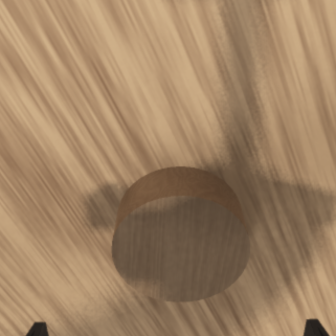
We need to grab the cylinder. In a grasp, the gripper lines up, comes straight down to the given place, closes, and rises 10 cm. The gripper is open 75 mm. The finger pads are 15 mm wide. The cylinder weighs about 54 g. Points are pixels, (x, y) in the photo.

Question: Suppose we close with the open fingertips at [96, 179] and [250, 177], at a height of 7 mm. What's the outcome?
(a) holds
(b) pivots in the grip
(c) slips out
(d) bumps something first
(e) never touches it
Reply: c
